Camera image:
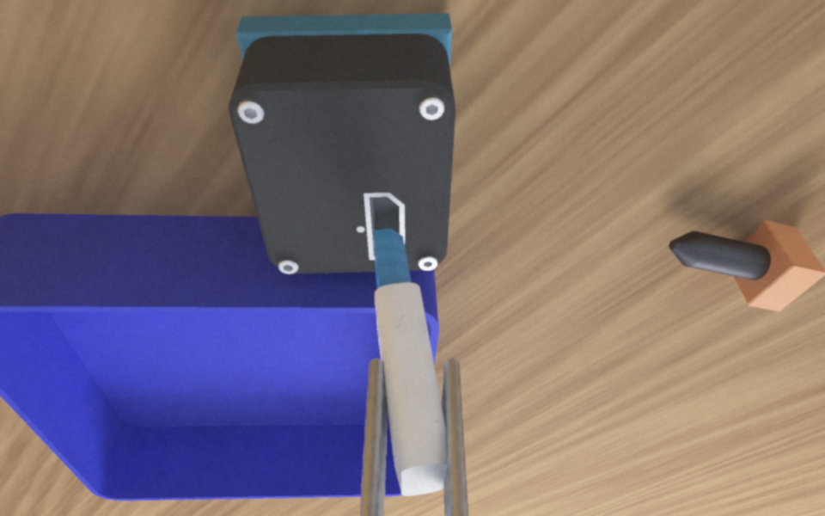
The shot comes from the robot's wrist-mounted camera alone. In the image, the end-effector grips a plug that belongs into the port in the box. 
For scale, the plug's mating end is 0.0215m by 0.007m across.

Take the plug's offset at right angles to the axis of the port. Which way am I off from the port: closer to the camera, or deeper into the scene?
Closer to the camera.

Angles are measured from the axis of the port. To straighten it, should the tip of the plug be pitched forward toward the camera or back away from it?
The tip should be pitched back away from the camera.

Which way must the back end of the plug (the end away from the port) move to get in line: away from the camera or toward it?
Toward it

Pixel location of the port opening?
(385,227)

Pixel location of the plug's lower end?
(388,255)

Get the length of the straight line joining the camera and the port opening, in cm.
15.3 cm

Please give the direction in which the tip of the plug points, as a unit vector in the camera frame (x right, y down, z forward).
[-0.15, -0.82, 0.56]

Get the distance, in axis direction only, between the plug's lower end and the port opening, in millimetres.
13.2

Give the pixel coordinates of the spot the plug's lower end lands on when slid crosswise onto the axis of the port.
(385,265)

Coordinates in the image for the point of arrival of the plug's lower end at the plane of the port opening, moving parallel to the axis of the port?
(388,217)

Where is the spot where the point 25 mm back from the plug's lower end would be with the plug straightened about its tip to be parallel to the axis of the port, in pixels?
(389,340)
